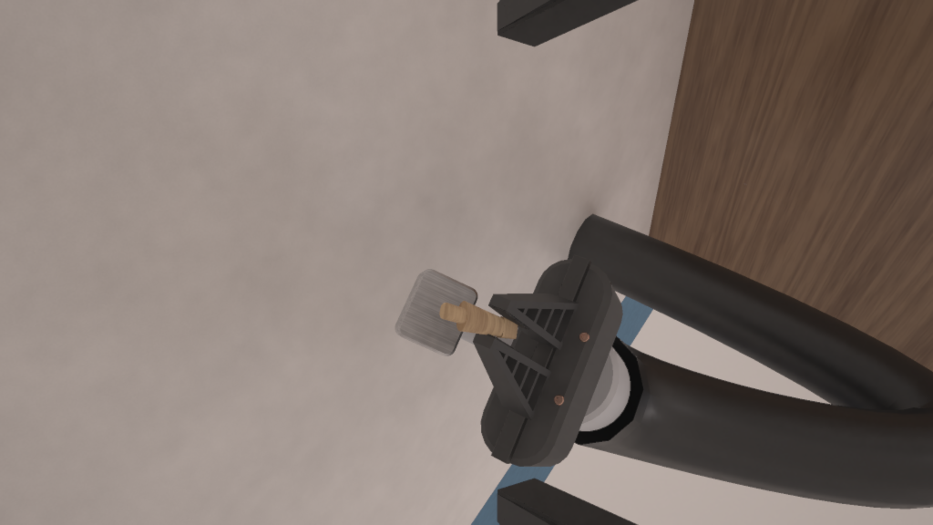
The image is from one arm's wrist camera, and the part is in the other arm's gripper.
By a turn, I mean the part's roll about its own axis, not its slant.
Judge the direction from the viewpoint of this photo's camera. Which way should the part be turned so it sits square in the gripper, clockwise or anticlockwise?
Clockwise
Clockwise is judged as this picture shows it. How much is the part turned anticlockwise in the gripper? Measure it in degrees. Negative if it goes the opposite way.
14
